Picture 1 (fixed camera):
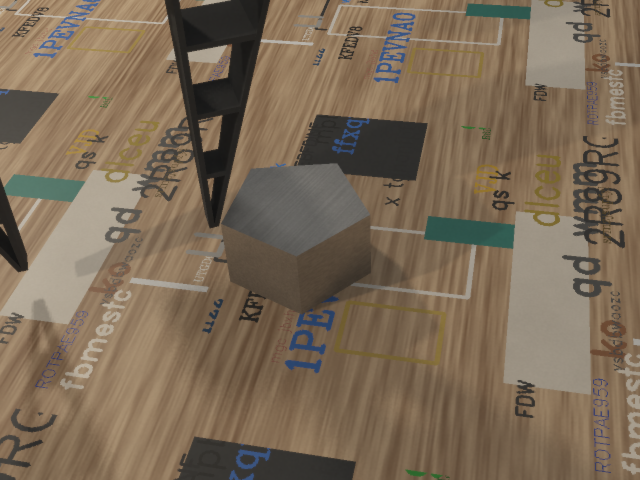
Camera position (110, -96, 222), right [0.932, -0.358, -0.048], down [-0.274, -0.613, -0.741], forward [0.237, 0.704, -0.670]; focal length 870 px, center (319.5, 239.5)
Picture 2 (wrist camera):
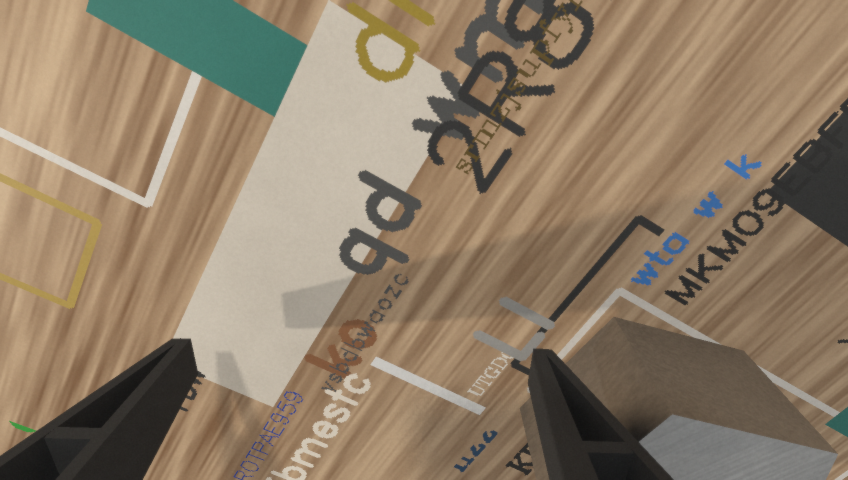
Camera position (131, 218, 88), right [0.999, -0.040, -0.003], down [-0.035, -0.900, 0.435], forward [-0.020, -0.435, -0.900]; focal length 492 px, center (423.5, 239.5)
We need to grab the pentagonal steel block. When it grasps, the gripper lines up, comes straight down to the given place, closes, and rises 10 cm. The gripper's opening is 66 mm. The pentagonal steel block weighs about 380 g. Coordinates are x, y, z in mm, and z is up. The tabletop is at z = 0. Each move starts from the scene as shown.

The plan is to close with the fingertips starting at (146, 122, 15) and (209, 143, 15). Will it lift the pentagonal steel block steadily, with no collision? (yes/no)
yes

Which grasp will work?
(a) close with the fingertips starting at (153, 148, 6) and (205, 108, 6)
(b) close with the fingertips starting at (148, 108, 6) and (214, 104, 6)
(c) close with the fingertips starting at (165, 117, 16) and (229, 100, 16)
(a)
